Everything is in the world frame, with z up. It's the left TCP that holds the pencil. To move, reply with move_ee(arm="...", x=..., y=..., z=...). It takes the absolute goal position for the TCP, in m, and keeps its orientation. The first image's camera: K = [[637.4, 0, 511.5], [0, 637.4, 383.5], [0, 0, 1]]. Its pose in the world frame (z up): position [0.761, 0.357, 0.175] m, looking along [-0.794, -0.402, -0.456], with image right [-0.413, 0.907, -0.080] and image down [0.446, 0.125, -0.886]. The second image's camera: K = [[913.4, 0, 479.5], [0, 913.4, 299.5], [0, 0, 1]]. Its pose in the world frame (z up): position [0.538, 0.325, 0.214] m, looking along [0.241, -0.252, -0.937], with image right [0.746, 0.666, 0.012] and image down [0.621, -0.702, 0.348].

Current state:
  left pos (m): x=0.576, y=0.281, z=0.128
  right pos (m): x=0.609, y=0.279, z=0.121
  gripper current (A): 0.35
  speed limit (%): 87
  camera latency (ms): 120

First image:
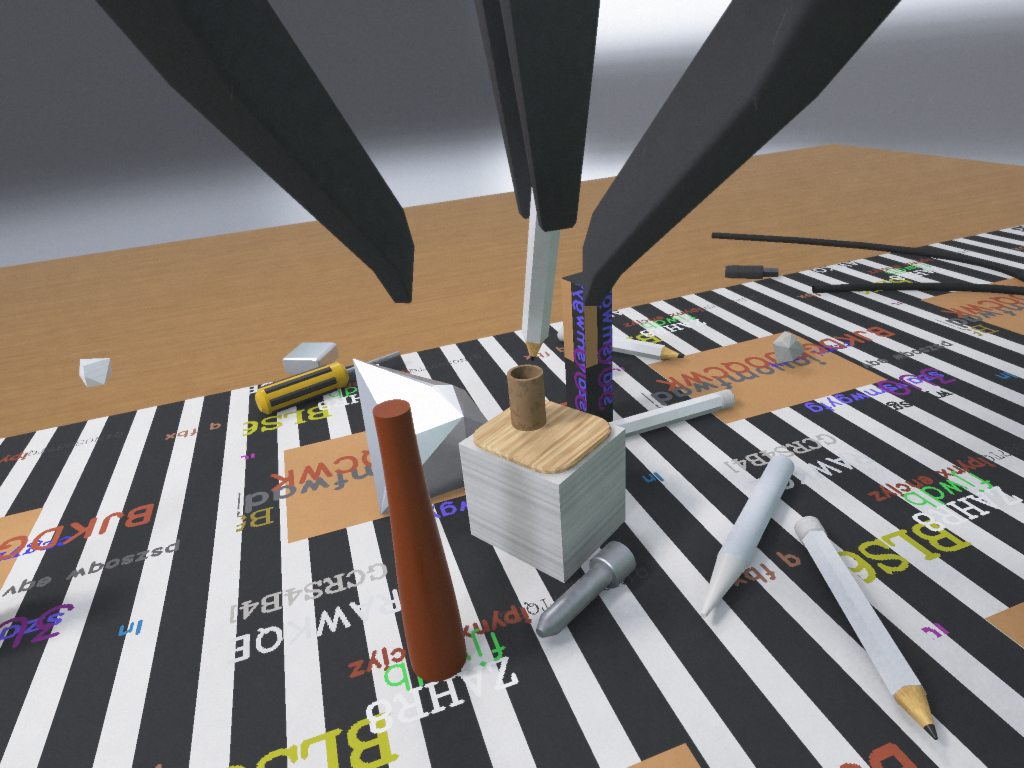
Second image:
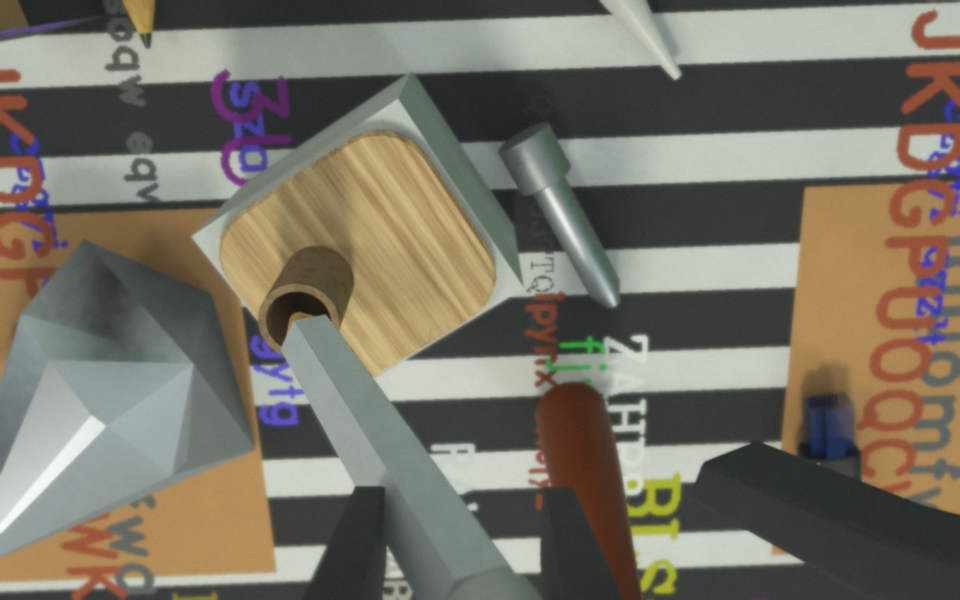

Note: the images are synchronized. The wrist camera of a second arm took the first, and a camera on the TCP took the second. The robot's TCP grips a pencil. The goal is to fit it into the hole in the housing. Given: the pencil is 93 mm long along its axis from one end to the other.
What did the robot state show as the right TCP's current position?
x=0.609, y=0.279, z=0.121

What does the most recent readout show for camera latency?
120 ms

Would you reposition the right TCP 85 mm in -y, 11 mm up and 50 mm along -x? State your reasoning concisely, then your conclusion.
Now at x=0.609, y=0.279, z=0.121
Move by x=-0.050, y=-0.085, z=0.011
x: 0.609 - 0.050 = 0.559
y: 0.279 - 0.085 = 0.194
z: 0.121 + 0.011 = 0.132
Final answer: move_ee(arm="right", x=0.559, y=0.194, z=0.132)
